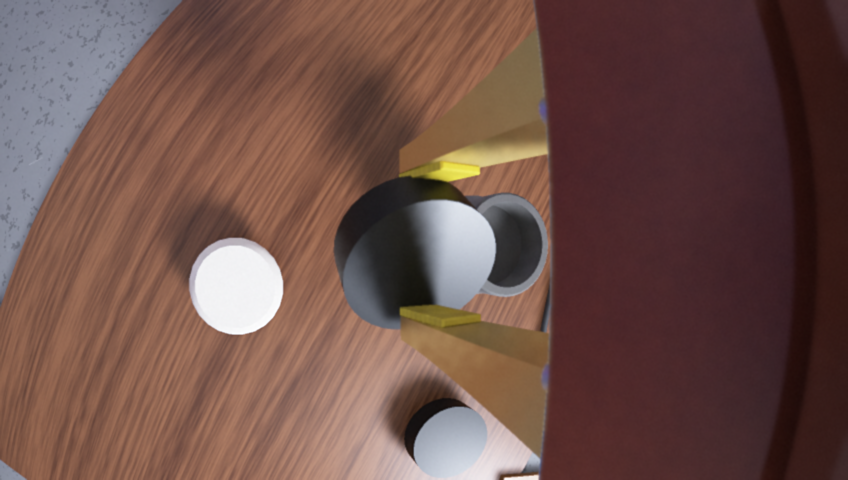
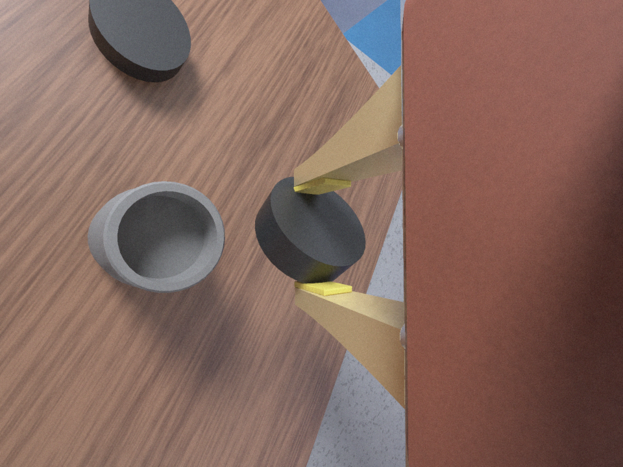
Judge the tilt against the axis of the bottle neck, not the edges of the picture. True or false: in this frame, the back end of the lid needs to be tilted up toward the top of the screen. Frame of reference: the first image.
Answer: True
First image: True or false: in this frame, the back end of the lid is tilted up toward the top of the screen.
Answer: False
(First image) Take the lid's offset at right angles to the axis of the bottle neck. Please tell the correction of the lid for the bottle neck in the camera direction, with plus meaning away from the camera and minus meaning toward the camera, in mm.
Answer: +45 mm
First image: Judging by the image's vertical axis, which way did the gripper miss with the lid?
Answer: Up
